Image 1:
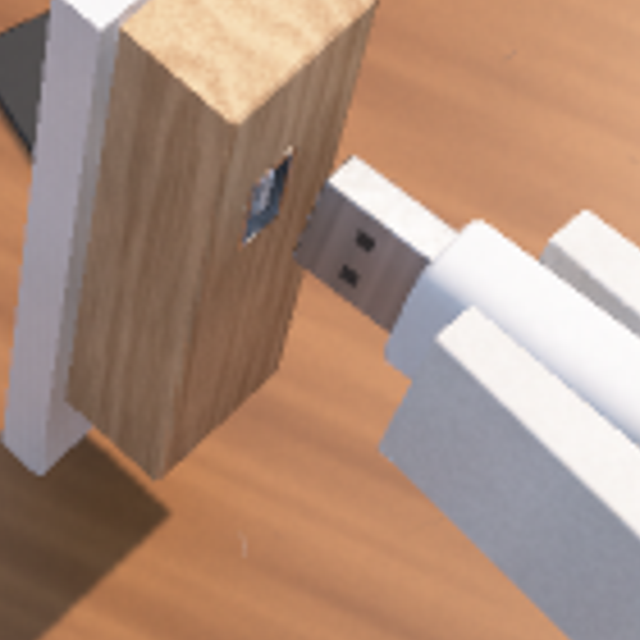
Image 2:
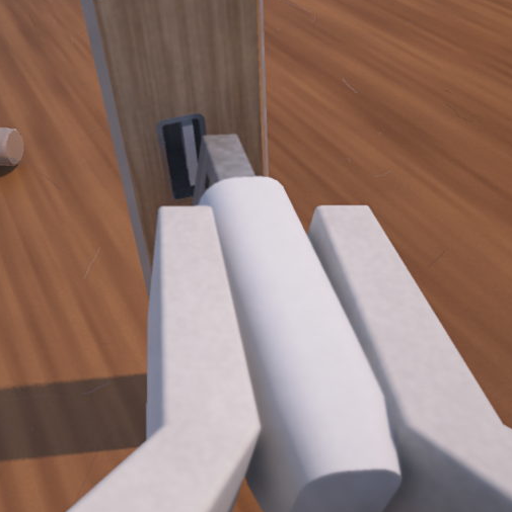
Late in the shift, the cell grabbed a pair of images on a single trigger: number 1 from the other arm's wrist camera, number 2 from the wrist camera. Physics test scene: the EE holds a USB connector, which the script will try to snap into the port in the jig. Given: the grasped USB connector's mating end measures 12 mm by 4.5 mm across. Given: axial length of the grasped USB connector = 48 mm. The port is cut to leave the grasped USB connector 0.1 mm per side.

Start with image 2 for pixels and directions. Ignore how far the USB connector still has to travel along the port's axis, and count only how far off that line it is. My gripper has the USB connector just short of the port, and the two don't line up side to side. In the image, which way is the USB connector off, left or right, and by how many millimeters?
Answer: Right, 3 mm
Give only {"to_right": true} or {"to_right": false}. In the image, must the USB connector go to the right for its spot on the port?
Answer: {"to_right": false}
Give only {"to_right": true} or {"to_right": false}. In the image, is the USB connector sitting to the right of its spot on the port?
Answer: {"to_right": true}
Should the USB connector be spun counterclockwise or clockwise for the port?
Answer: Counterclockwise
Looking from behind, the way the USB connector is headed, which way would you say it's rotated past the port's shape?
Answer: Clockwise.
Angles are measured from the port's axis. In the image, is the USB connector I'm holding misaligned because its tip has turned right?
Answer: No
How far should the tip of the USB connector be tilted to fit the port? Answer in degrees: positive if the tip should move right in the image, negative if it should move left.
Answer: +4°
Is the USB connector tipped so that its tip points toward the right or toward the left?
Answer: Its tip points toward the left.
